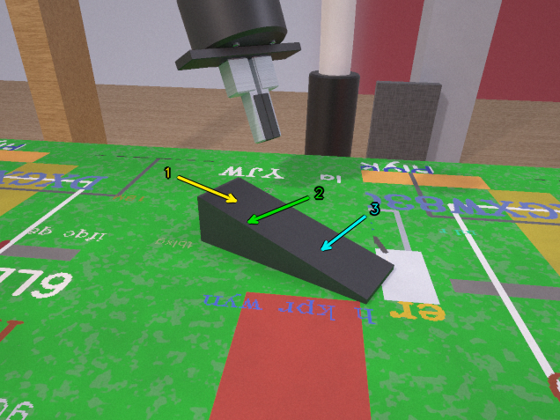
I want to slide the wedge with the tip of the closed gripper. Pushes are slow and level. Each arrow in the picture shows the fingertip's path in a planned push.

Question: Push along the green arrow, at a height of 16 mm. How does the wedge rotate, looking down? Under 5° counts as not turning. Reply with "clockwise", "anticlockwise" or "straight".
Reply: anticlockwise
